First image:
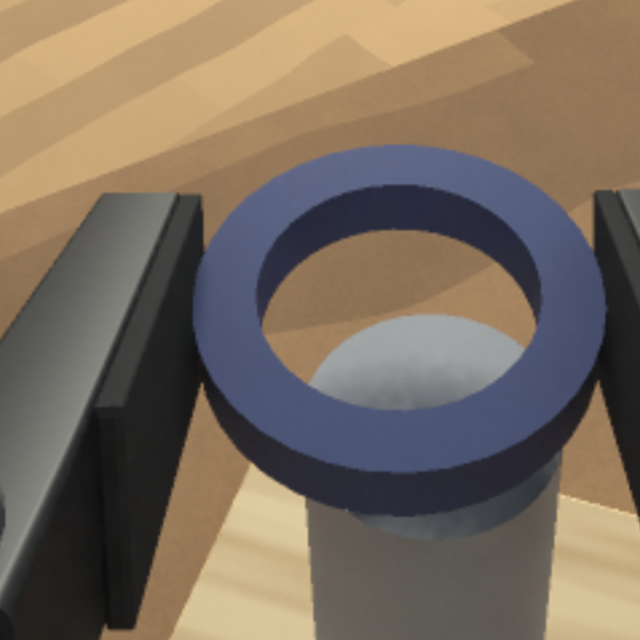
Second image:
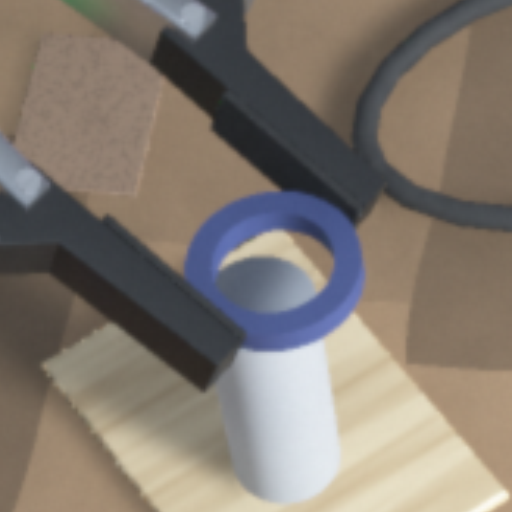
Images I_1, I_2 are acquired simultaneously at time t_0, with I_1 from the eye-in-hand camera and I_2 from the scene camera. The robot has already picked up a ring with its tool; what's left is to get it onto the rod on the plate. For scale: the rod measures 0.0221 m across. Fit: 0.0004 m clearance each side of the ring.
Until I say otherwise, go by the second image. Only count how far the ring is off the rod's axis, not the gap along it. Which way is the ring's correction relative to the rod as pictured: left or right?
Left

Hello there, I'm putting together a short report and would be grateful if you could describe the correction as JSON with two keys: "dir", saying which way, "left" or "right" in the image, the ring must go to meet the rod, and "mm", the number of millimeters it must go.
{"dir": "left", "mm": 4.1}

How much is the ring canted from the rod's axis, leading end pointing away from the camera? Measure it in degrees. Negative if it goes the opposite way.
-1
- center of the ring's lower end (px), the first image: (398, 333)
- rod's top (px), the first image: (432, 417)
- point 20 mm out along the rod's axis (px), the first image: (434, 246)
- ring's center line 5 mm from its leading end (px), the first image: (398, 292)
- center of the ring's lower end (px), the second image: (276, 280)
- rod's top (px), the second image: (258, 303)
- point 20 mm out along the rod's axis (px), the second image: (247, 239)
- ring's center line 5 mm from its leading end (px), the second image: (273, 264)
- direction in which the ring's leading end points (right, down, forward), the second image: [0.06, 0.52, 0.85]
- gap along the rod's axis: 6.8 mm
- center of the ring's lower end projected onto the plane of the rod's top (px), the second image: (280, 301)
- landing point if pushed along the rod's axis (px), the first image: (399, 387)

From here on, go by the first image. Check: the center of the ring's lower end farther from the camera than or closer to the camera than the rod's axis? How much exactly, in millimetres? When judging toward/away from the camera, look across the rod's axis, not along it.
farther, 3.0 mm

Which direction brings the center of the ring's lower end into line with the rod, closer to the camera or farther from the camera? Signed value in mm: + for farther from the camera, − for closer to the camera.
-3.0
